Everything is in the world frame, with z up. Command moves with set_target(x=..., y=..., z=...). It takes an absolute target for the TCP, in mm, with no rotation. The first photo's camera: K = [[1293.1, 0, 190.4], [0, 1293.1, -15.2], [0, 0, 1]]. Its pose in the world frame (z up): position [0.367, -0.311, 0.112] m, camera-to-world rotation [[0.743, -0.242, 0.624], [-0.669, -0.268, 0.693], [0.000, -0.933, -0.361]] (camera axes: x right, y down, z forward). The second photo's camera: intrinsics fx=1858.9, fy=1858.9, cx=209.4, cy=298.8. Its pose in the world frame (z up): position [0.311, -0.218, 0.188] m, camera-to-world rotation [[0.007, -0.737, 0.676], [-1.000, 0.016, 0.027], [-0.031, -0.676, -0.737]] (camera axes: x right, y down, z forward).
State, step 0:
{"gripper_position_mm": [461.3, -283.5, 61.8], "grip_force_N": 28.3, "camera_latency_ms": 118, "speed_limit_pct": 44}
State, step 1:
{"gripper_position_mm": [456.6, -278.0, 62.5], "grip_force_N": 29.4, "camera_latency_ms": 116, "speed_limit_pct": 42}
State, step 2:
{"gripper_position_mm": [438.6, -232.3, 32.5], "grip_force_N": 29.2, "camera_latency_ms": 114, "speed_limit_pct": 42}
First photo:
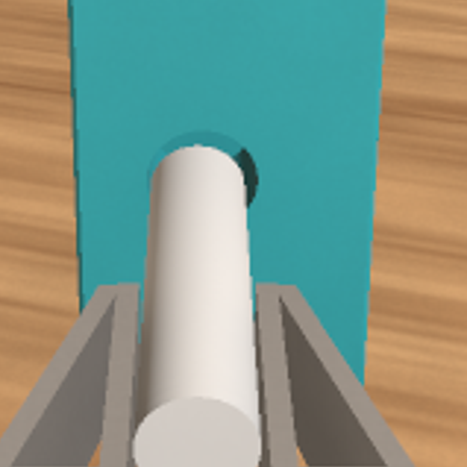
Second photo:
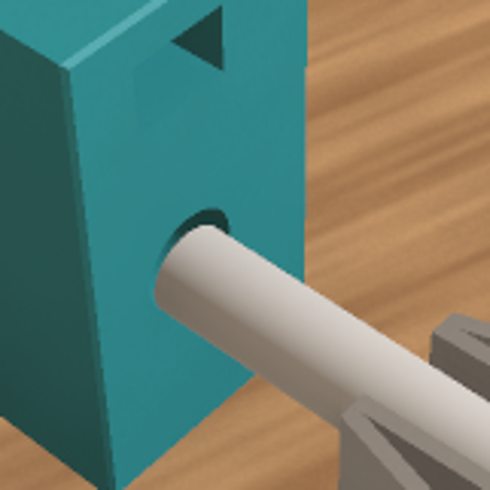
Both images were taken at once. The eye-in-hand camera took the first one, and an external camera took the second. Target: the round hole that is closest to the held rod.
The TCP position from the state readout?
[438.6, -232.3, 32.5]
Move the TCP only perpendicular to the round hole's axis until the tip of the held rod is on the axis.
set_target(x=439.0, y=-232.7, z=33.3)
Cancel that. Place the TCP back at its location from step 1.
set_target(x=456.6, y=-278.0, z=62.5)
